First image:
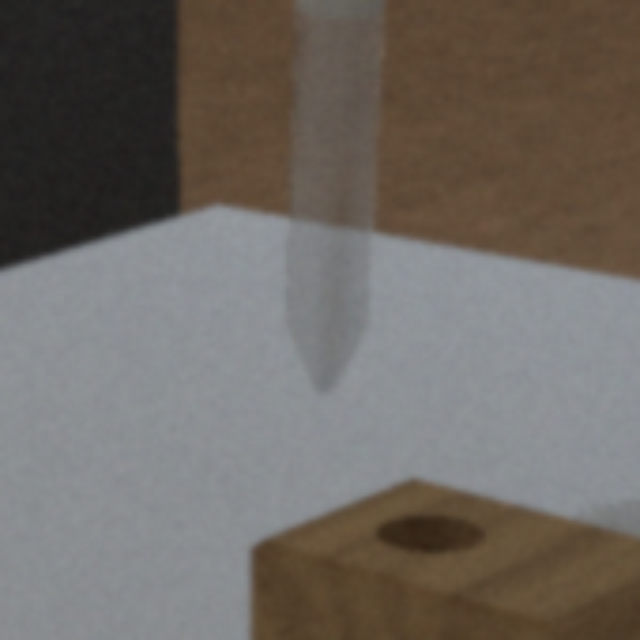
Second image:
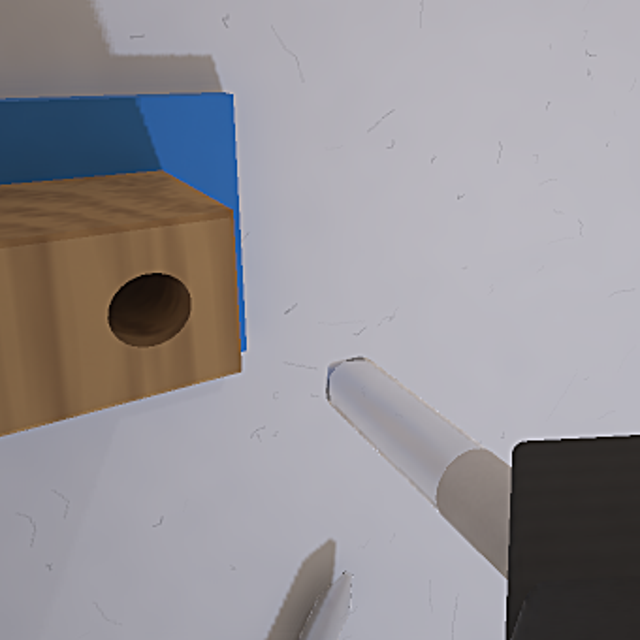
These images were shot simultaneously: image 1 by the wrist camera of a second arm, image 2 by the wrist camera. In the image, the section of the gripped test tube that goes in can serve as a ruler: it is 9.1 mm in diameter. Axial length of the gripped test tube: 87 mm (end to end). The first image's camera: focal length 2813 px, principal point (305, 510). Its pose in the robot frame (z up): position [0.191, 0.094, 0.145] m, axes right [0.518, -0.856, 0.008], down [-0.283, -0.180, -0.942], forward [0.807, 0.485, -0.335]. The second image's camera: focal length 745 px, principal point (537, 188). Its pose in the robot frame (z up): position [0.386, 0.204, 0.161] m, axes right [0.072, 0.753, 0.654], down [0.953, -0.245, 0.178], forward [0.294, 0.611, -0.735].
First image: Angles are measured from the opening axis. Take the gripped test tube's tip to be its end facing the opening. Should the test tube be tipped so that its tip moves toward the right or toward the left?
Its tip should move toward the right.
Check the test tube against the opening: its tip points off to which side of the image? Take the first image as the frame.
Left
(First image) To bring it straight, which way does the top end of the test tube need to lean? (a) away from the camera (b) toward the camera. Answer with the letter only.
a
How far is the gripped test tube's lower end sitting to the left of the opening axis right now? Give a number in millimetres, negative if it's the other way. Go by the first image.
11.7
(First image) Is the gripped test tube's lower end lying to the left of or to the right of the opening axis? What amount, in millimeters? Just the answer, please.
left, 11.7 mm
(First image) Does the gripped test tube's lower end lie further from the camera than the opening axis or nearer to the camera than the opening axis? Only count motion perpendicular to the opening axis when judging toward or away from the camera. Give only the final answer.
further
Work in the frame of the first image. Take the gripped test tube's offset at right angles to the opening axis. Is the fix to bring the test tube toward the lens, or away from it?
Toward the lens, 26.2 mm.
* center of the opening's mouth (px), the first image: (430, 533)
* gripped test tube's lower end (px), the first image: (323, 389)
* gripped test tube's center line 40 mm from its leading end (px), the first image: (338, 36)
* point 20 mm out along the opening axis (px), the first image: (435, 346)
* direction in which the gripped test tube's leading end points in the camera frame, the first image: [-0.04, 0.91, 0.41]
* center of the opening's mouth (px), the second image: (150, 310)
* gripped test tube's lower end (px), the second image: (334, 367)
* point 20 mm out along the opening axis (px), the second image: (193, 356)
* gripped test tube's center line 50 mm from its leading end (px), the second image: (502, 513)
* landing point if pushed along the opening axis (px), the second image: (315, 353)
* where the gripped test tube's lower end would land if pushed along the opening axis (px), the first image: (323, 451)
